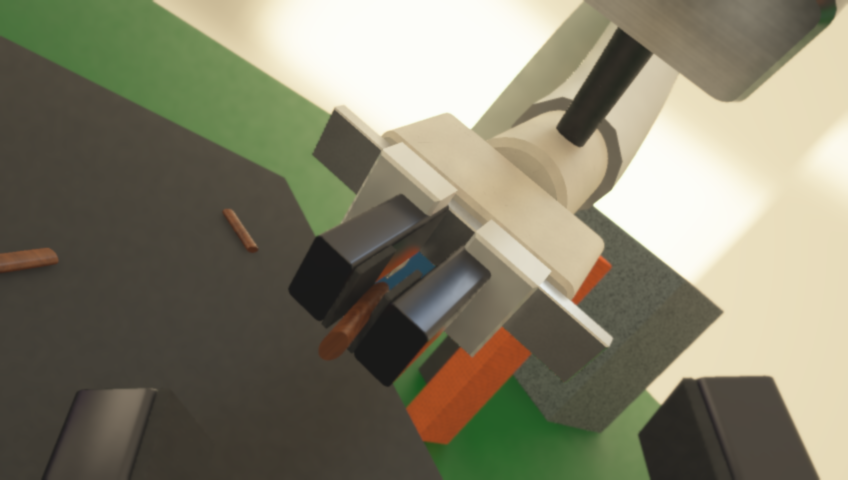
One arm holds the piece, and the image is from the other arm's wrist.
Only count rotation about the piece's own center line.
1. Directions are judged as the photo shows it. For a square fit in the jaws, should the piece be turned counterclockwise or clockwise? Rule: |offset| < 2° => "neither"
Counterclockwise
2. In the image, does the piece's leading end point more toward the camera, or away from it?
Toward
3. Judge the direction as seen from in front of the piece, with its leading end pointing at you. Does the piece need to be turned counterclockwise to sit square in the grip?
Yes
